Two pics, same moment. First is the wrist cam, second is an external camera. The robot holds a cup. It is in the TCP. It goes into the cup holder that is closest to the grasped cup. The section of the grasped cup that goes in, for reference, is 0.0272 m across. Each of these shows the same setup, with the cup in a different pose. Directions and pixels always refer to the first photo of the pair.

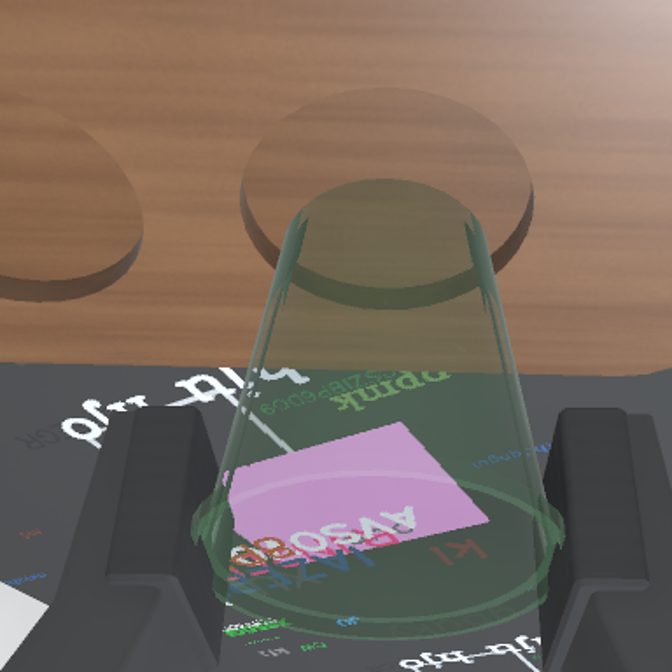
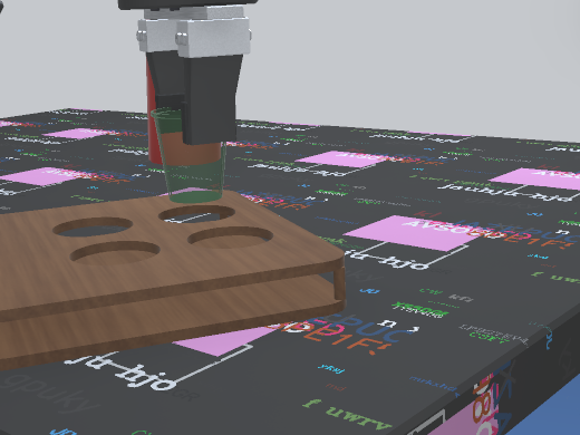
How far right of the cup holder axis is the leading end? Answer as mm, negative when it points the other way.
0.0
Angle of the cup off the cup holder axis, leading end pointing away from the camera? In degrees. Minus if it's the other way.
0
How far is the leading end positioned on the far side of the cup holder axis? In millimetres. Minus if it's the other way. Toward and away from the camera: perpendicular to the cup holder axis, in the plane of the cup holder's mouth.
0.0
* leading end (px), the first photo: (385, 258)
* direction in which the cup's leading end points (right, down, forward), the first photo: [0.02, -0.85, 0.52]

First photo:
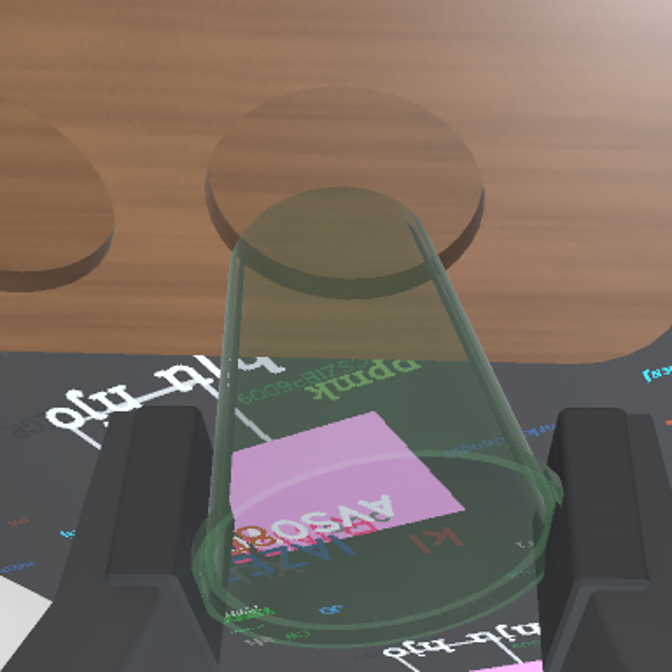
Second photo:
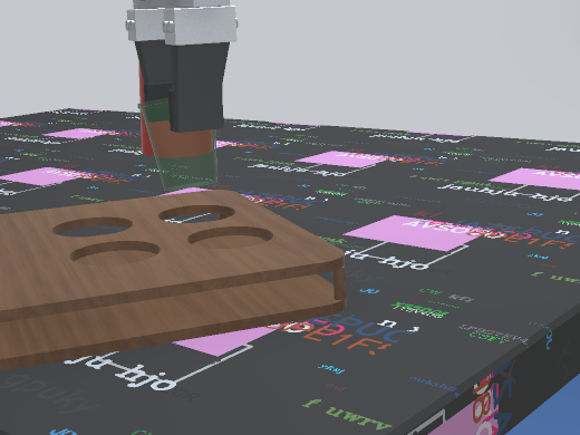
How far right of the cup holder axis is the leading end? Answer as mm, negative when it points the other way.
-1.3
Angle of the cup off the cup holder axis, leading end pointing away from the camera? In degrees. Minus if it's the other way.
+4
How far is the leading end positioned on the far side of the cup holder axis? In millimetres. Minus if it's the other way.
-2.5
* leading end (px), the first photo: (331, 269)
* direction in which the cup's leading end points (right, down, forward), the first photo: [-0.15, -0.81, 0.56]

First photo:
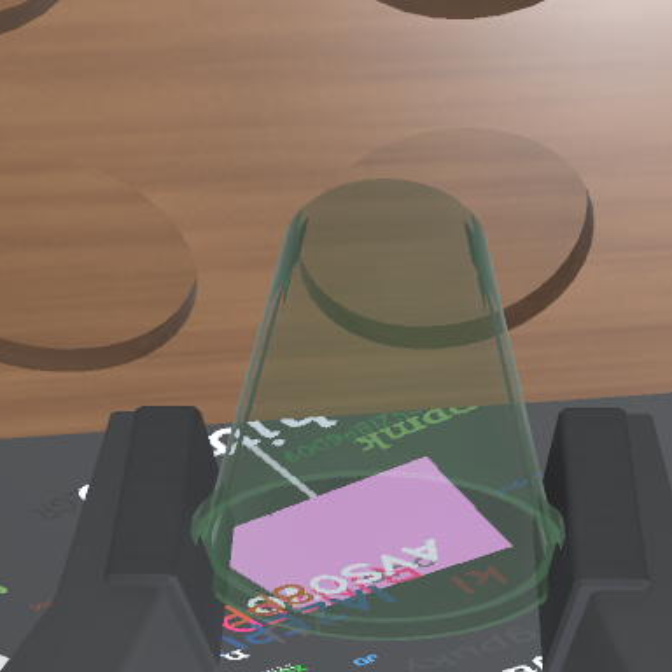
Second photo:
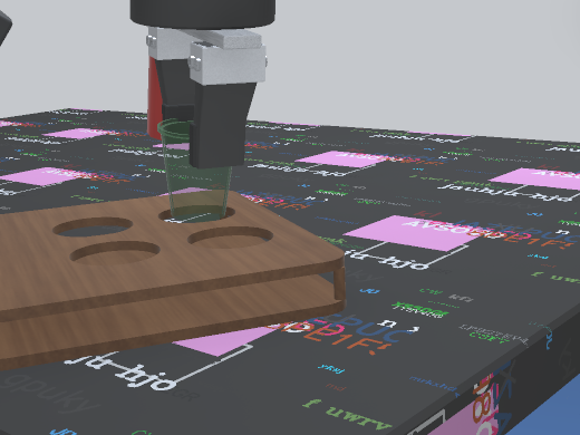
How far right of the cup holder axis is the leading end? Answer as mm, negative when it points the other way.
-8.1
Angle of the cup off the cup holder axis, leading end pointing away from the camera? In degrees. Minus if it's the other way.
-1
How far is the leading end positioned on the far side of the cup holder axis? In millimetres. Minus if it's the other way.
-2.9
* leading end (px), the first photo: (385, 258)
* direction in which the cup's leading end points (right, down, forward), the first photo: [0.02, -0.85, 0.52]

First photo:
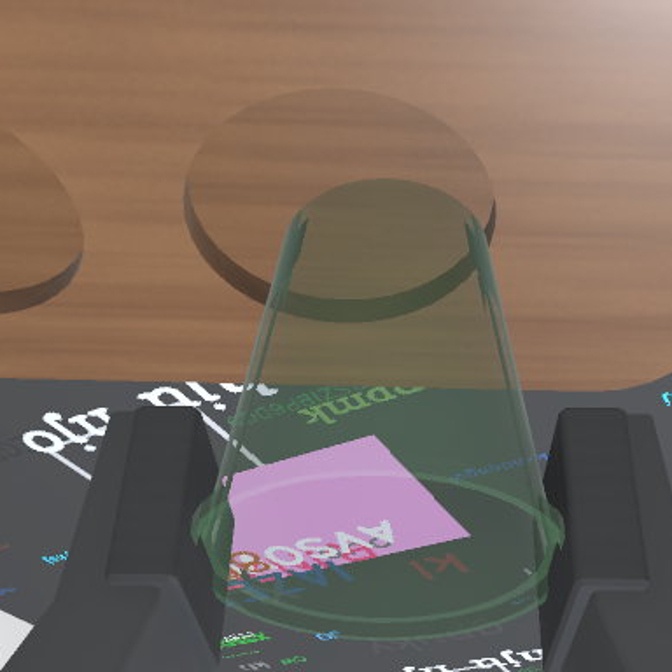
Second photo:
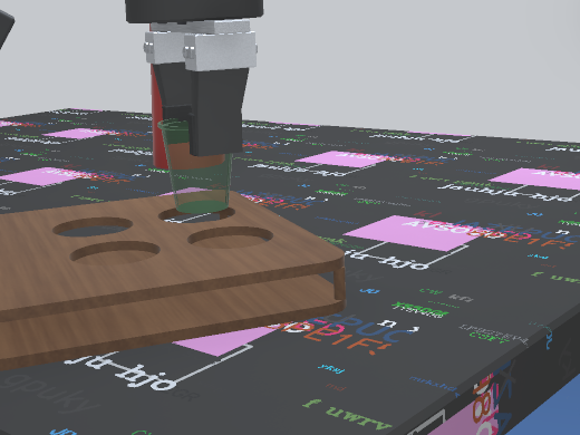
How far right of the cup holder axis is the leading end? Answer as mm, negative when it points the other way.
+6.1
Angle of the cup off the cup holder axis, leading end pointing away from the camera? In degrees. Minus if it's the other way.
0
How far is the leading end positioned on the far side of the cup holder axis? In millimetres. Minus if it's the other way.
+4.7
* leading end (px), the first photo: (385, 258)
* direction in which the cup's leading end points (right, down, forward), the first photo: [0.02, -0.85, 0.52]
